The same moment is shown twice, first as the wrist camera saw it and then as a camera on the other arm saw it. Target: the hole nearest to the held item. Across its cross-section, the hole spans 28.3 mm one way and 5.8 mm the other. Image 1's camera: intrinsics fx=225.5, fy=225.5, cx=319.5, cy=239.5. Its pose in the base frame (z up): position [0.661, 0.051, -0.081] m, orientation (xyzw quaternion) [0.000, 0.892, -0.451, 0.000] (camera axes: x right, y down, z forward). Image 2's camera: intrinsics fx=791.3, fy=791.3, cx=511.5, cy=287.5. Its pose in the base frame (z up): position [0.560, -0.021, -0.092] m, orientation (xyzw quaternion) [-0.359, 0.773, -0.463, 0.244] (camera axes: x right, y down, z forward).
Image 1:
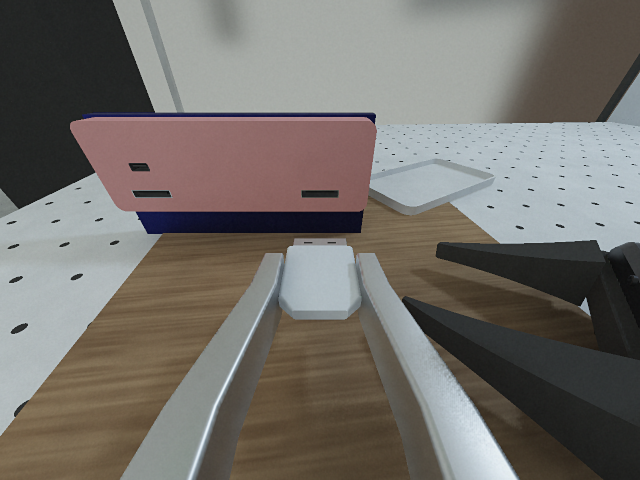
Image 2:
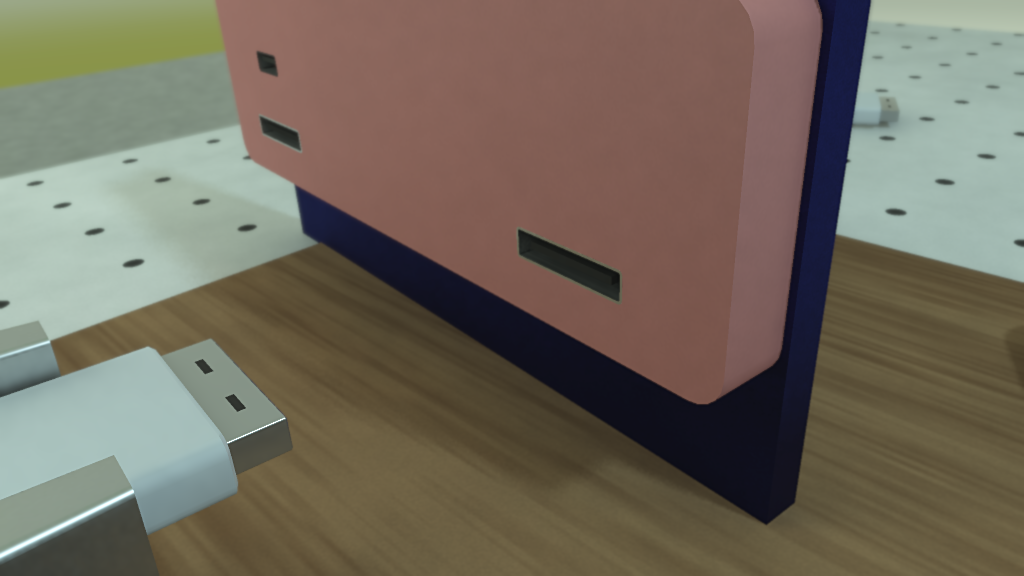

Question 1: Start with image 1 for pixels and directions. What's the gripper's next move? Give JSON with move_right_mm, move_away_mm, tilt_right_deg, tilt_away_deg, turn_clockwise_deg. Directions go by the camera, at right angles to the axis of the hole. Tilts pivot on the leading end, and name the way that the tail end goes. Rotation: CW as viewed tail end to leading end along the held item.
{"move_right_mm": 0.0, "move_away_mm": 0.1, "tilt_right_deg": 0, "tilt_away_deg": 0, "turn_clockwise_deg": 0}
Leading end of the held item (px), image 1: (320, 242)
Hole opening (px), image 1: (319, 194)
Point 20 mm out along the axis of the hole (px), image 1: (319, 206)
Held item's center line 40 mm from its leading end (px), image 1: (319, 301)
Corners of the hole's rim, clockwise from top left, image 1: (301, 190), (338, 190), (338, 197), (301, 197)
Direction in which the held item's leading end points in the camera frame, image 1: [0.00, -0.59, 0.81]
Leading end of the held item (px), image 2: (249, 389)
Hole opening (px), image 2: (565, 263)
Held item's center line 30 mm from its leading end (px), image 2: (20, 481)
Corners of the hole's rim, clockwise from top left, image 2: (518, 228), (620, 273), (619, 302), (519, 254)
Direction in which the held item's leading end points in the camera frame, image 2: [0.78, -0.31, 0.54]
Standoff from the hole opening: 62.2 mm
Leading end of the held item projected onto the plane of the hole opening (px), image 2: (566, 263)
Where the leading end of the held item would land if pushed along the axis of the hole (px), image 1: (320, 193)
